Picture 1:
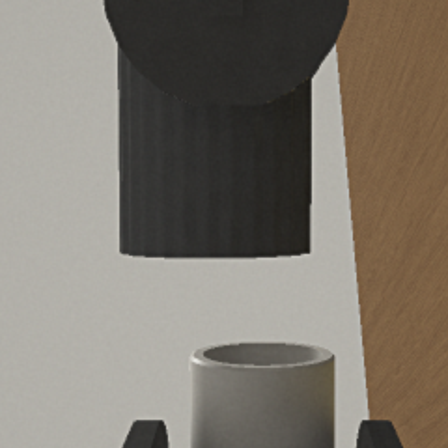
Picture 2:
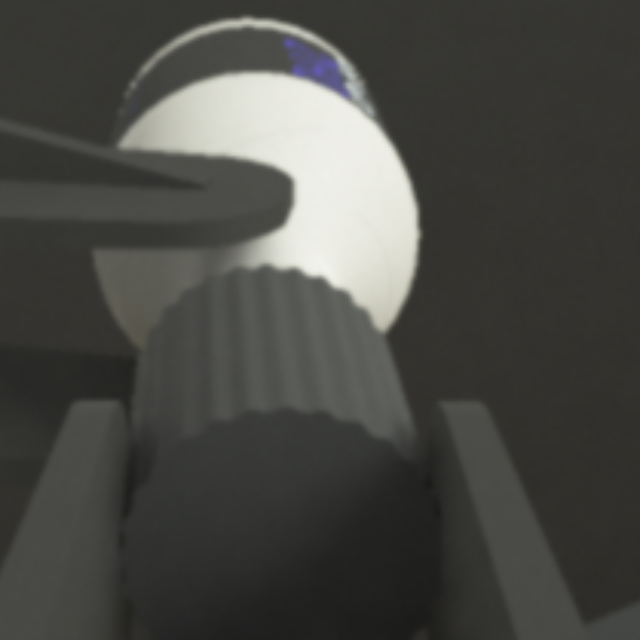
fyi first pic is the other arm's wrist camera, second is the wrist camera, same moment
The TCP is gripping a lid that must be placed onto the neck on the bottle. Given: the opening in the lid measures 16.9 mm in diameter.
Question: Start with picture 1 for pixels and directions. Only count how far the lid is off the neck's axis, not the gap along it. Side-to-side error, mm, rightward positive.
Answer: -5.1 mm
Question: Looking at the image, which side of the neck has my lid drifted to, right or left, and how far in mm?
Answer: Left, 5.1 mm
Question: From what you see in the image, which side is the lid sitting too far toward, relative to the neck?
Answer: The left
